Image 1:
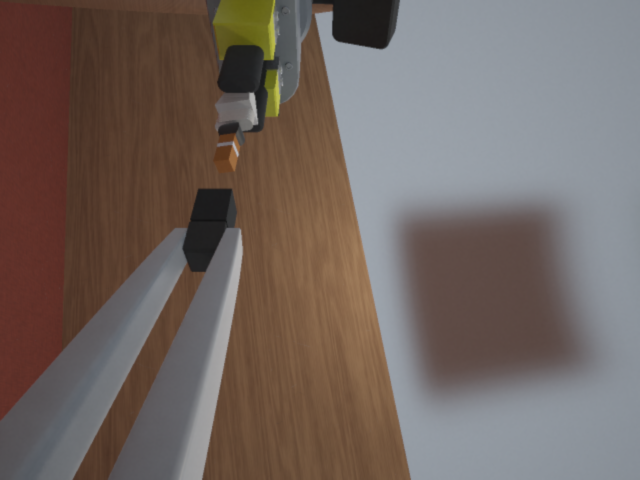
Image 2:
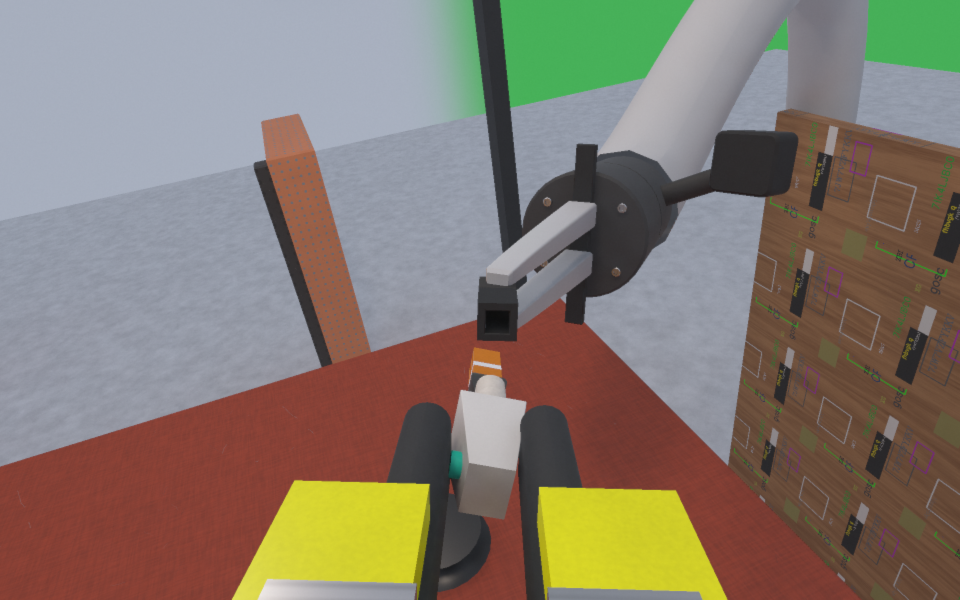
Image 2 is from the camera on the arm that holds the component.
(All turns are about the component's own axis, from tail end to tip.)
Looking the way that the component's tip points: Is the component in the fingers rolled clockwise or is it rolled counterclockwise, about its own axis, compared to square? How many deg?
Clockwise, 10°
